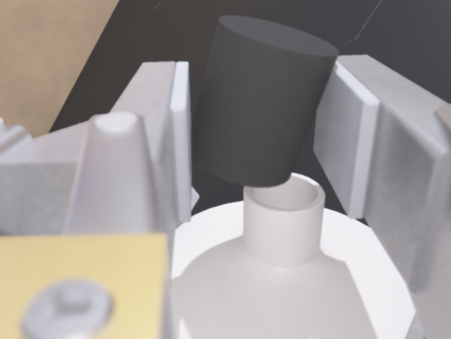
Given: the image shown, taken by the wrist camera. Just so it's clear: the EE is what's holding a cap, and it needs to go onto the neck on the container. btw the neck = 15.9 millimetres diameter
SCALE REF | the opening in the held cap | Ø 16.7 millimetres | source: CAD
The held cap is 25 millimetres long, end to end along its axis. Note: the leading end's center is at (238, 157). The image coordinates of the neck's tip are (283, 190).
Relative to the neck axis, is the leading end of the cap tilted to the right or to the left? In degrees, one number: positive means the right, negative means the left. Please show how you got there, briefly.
Leading end at (238, 157)
20 mm back along its center line: (269, 60)
If it were straight, that would be at (239, 56)
The difference has a component of 30.9 px to the right
At about 5.75 px/mm, that's 30.9 / 5.75 = 5.4 mm
Its tail end leans asin(5.4 / 20) = 16° that way, so its leading end points to the left
Answer: -16
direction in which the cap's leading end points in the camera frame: [-0.23, 0.87, 0.44]
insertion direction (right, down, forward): [0.04, 0.91, 0.42]
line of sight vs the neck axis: 59 degrees
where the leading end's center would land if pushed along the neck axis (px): (237, 189)
